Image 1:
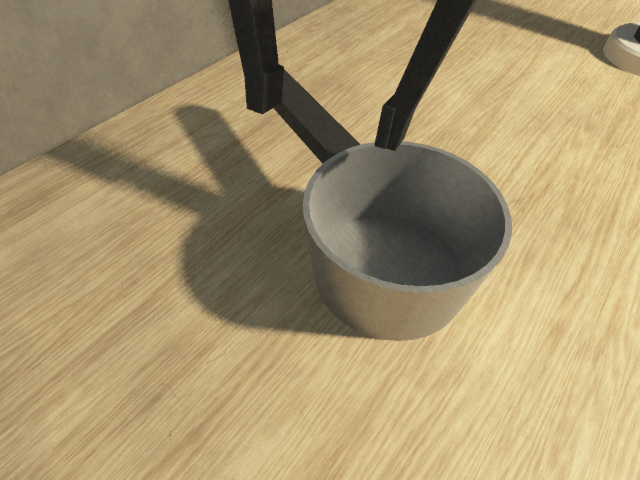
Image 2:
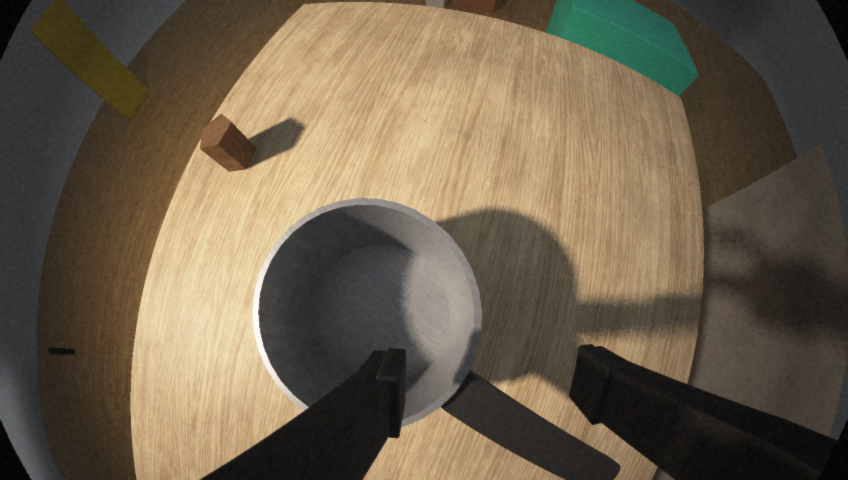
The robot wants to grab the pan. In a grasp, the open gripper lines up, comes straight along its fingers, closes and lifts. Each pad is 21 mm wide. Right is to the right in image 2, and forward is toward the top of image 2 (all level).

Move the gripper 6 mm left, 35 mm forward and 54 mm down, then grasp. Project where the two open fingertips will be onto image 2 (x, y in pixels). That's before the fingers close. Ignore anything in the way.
(402, 293) and (518, 295)

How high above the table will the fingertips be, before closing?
29 mm

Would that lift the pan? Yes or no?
Yes

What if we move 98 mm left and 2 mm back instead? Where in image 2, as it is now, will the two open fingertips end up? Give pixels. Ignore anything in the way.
(200, 352) and (323, 382)

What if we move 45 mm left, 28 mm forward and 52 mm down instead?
(334, 302) and (451, 309)

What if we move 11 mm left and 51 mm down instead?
(393, 355) and (513, 356)

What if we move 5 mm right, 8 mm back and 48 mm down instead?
(422, 370) and (541, 368)

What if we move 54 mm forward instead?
(406, 233) and (568, 239)

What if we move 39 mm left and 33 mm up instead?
(263, 388) and (500, 411)

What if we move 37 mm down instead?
(411, 360) and (540, 358)
